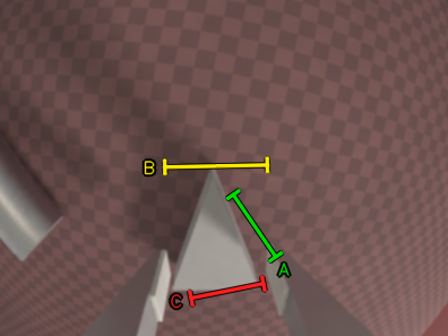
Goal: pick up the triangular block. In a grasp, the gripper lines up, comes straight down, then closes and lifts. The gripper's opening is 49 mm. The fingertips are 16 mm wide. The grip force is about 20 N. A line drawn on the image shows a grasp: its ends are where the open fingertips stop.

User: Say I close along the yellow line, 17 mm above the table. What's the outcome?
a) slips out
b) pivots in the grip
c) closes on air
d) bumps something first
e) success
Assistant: e
